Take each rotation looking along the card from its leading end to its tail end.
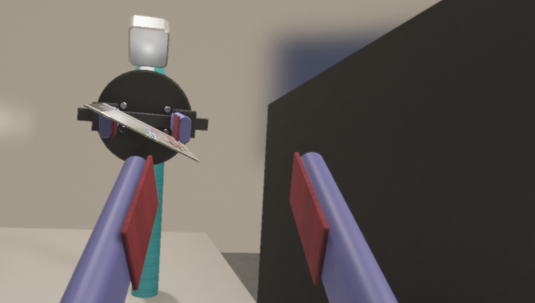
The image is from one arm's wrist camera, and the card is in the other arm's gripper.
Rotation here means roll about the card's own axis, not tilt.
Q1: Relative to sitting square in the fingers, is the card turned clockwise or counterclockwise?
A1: clockwise
